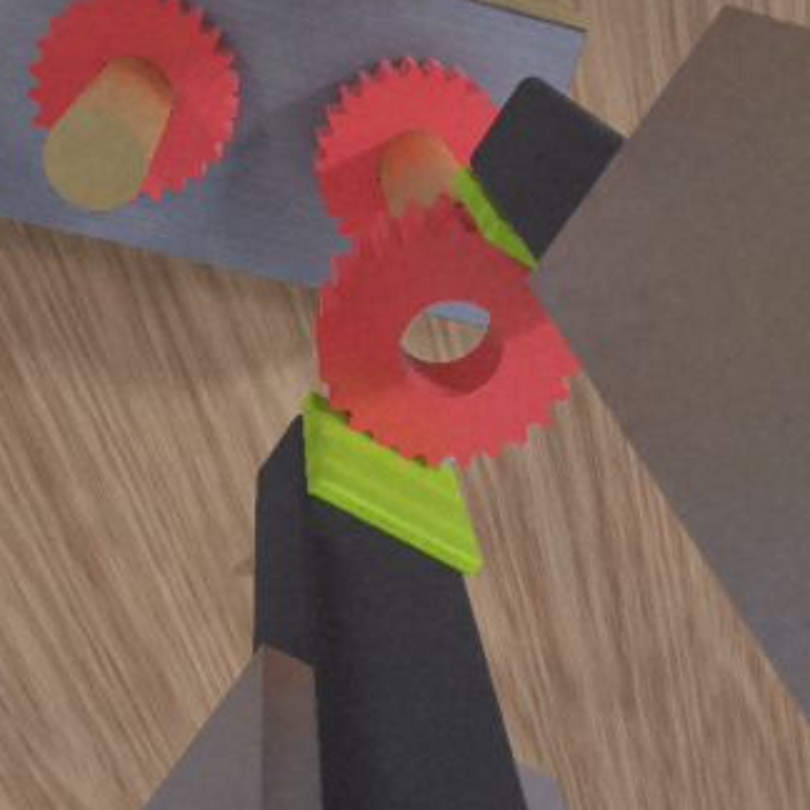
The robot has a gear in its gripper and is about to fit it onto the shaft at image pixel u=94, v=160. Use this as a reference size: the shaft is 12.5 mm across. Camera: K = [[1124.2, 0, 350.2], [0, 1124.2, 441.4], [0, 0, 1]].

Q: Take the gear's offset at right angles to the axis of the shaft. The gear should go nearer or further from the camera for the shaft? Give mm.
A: Nearer, 19.3 mm.
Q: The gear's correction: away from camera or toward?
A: Toward the camera.
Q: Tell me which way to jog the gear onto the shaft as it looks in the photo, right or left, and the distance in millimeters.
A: Left, 43.6 millimeters
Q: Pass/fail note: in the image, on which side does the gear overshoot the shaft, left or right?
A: Right
